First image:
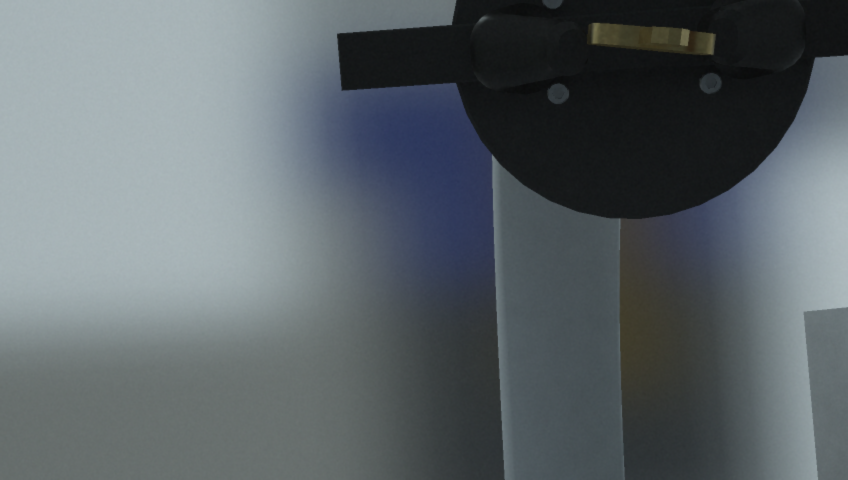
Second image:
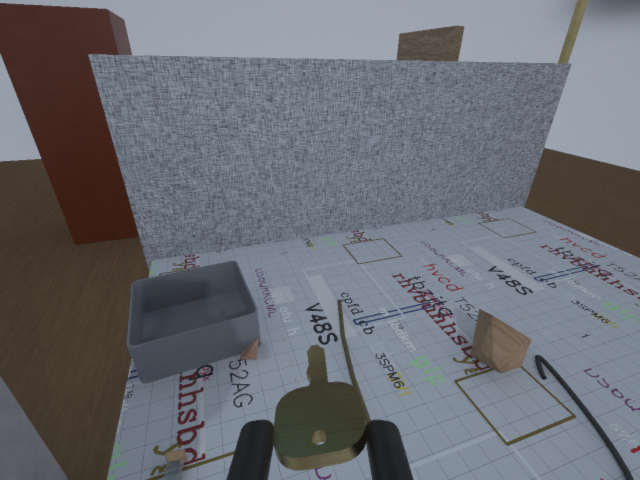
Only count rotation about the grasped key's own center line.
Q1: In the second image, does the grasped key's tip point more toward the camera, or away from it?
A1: away
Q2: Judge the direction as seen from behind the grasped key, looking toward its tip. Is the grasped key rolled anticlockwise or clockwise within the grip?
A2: anticlockwise
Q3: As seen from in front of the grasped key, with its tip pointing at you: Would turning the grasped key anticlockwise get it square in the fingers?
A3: yes
